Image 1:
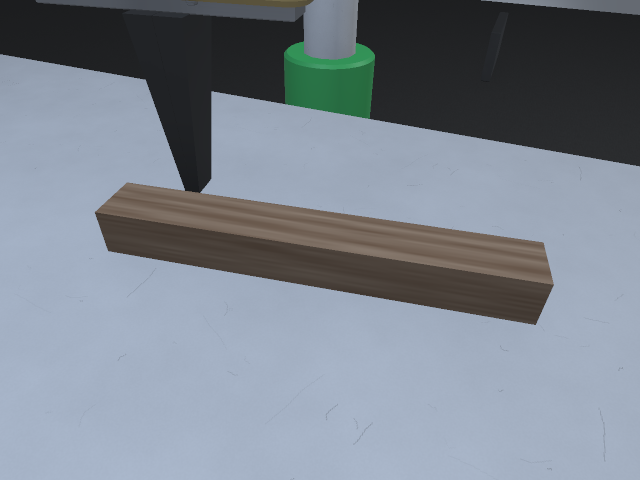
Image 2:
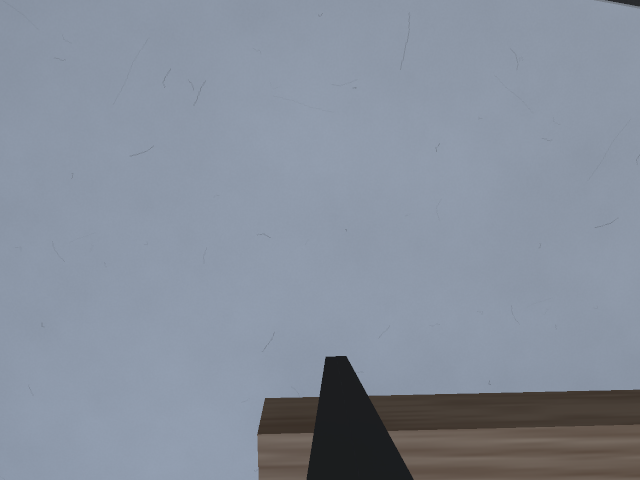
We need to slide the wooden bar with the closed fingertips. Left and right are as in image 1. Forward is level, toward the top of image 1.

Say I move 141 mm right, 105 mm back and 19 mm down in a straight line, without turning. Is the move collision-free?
No
